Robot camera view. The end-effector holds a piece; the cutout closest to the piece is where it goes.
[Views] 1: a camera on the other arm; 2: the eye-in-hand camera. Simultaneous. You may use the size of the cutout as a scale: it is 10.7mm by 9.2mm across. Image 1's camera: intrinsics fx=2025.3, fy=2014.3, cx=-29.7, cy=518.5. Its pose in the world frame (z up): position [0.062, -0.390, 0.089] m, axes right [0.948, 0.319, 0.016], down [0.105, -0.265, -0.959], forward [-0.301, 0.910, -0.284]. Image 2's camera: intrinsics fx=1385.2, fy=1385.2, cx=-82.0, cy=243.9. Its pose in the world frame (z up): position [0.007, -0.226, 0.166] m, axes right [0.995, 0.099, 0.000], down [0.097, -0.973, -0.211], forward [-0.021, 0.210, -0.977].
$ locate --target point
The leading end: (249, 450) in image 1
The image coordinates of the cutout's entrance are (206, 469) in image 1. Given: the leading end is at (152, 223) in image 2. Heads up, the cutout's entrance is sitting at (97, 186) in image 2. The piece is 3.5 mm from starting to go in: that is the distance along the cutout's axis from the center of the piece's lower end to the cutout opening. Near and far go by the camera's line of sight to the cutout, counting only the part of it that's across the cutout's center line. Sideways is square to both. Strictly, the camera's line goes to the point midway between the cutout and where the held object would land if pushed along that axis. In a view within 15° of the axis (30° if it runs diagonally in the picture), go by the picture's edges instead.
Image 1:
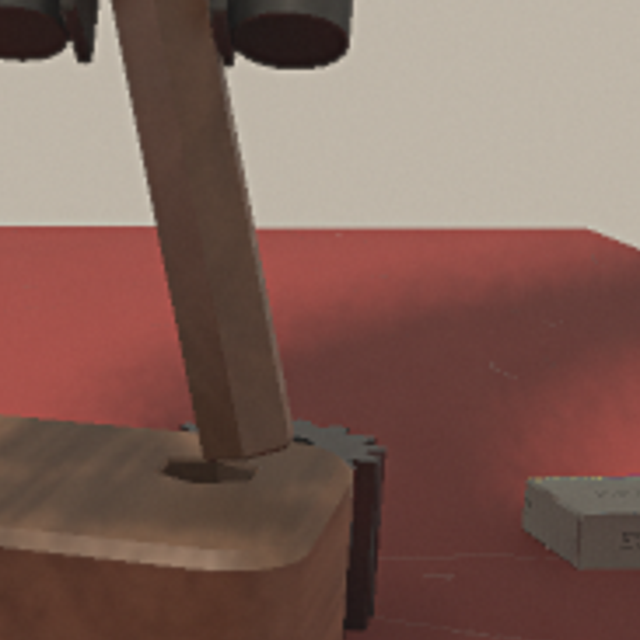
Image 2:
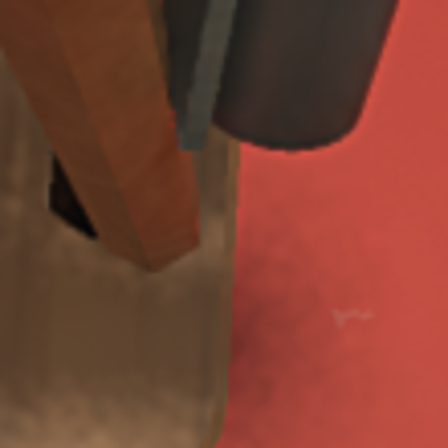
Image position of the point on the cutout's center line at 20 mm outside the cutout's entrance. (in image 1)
(216, 278)
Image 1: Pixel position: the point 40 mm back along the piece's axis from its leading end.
(171, 53)
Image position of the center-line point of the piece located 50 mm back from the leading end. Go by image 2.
(85, 28)
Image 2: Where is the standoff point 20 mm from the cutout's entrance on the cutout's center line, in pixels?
(127, 126)
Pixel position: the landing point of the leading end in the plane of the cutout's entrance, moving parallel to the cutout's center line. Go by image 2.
(146, 231)
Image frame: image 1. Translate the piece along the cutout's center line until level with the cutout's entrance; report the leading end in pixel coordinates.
(247, 484)
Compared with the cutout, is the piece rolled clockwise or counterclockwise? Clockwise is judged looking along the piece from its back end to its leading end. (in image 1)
counterclockwise
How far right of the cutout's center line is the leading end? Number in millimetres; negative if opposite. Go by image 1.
+4
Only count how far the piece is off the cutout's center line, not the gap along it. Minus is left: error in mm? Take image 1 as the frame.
4 mm
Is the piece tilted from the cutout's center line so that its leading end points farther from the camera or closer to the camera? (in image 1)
closer
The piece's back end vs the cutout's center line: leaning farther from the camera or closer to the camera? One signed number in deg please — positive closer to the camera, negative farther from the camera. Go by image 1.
-2
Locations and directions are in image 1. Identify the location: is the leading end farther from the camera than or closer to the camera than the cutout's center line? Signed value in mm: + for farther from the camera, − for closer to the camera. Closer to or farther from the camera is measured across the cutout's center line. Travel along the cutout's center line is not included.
-5
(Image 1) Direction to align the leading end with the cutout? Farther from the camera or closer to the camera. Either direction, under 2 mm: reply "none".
farther
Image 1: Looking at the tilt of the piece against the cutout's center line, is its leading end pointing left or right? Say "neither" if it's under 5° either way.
right
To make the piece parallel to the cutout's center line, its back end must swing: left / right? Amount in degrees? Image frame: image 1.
right, 14°
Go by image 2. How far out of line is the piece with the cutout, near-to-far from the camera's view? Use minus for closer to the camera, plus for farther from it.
-1 mm
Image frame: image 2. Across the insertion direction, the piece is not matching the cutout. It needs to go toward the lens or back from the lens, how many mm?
Back from the lens, 1 mm.
